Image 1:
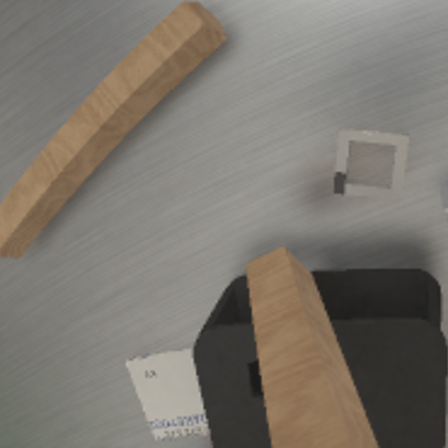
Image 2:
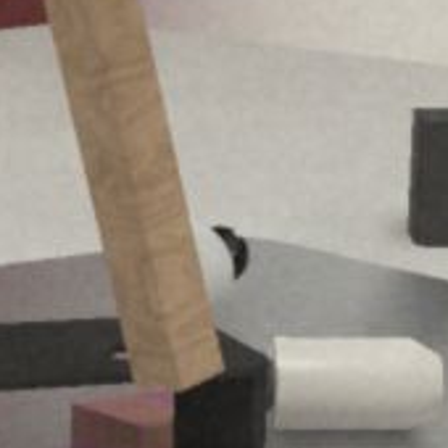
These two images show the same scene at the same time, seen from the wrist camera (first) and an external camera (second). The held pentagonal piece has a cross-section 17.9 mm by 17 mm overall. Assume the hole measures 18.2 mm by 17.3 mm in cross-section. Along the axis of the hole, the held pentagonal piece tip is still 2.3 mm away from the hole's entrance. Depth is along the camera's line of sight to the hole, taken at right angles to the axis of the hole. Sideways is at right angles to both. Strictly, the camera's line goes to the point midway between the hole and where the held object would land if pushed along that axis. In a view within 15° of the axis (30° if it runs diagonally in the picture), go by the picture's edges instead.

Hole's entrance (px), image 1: x=274, y=379
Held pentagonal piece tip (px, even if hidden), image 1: x=276, y=277
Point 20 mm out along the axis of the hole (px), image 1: x=262, y=417
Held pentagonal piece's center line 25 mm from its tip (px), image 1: x=285, y=314
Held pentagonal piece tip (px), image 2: x=180, y=377
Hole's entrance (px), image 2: x=144, y=352
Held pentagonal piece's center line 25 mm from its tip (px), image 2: x=153, y=261
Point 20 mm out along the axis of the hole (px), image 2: x=147, y=259
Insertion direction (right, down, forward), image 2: [-0.06, 0.98, 0.19]
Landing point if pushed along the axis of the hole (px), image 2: x=179, y=389
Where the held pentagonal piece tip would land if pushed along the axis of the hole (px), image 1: x=277, y=274
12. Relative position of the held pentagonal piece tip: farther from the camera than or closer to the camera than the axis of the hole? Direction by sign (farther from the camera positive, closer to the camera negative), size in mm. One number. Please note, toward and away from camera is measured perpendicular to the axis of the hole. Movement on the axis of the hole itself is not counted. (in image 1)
-32.1
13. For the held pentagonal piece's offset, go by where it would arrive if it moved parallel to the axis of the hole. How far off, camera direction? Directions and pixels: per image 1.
32.1 mm too close to the camera.
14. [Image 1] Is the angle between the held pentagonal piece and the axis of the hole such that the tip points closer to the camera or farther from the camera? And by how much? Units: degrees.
6° farther
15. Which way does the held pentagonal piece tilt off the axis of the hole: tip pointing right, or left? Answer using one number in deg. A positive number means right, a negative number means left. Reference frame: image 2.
14
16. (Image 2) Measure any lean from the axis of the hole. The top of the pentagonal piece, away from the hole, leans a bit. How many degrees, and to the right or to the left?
14° to the left
